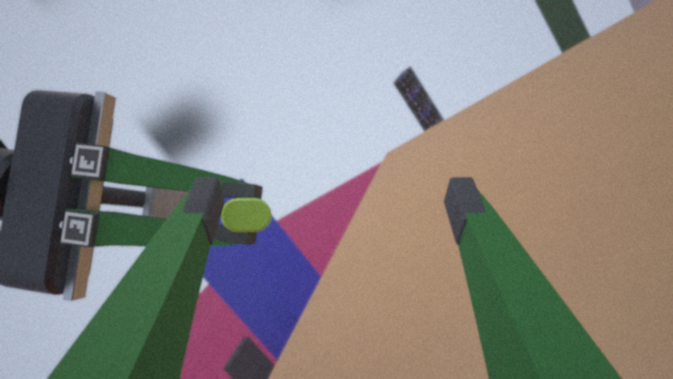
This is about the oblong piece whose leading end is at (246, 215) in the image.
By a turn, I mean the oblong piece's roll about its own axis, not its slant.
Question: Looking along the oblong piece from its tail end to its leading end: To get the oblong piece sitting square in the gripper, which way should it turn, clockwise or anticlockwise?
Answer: anticlockwise

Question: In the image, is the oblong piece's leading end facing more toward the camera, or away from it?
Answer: toward
